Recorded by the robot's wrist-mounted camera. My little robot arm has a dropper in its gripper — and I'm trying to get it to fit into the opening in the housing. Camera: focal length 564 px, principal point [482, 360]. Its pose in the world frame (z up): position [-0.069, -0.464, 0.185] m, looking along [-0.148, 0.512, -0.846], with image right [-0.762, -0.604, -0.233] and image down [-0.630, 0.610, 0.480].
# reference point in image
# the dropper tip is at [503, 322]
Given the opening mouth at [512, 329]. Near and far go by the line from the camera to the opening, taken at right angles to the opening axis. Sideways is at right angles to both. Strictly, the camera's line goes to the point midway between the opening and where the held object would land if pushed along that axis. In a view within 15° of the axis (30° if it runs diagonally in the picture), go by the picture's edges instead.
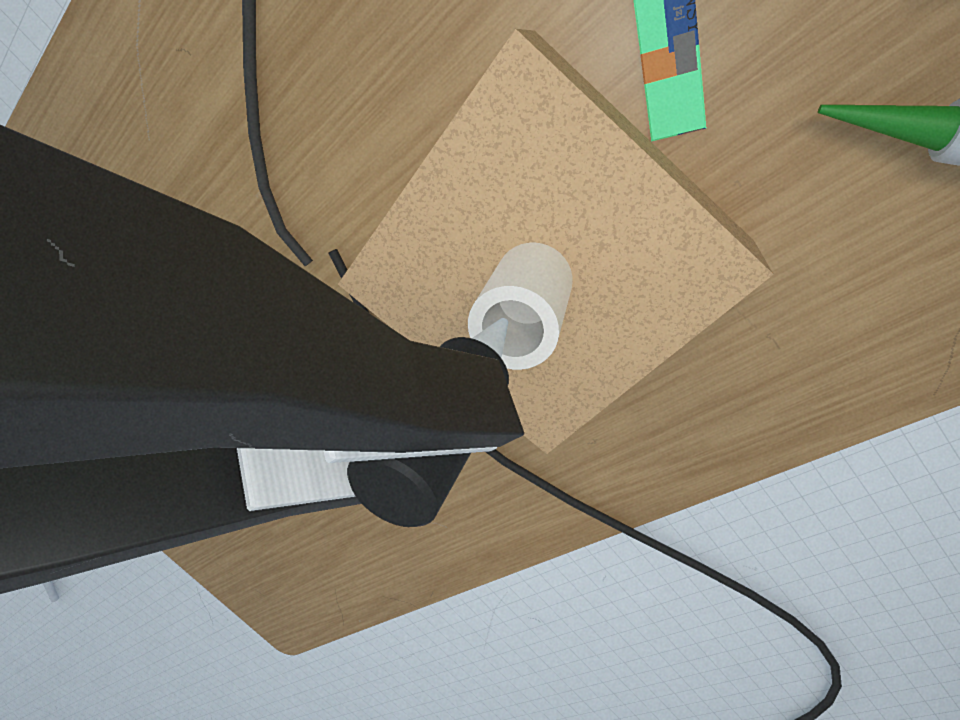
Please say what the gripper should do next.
Swing the dropper's back end 5 degrees right and 9 degrees closer to the camera, pivoting on its tip. Move the dropper 2.6 mm right. Then push it straight in.
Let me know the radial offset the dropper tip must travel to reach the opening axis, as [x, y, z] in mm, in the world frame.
[-2.8, 0.2, 0.0]
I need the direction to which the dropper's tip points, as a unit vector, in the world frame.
[-0.04, -0.18, -0.98]
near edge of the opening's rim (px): [524, 303]
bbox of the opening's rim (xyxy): [482, 300, 543, 356]
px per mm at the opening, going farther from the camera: 3.6
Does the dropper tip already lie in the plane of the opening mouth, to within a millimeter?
yes
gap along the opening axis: 0.4 mm
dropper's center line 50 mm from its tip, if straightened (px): [443, 448]
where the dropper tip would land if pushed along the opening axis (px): [504, 321]
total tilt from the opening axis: 11 degrees
